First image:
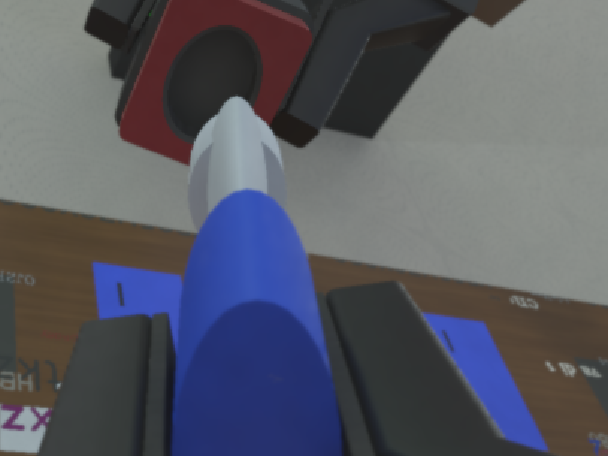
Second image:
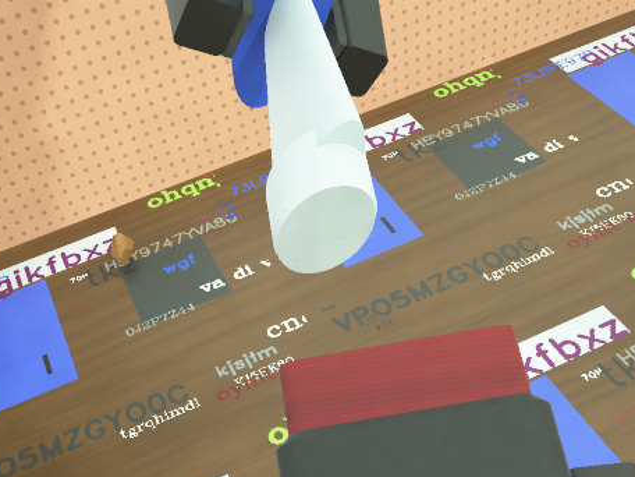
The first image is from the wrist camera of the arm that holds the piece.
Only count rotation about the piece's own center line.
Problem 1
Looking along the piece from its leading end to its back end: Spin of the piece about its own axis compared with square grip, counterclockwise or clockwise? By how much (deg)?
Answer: counterclockwise, 7°
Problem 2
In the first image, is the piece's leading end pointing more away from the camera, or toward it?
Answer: away
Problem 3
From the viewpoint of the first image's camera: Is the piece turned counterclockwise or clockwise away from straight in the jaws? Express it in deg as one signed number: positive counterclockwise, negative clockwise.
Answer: -7
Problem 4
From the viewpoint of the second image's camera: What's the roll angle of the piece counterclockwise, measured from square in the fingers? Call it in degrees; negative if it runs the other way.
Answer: 7
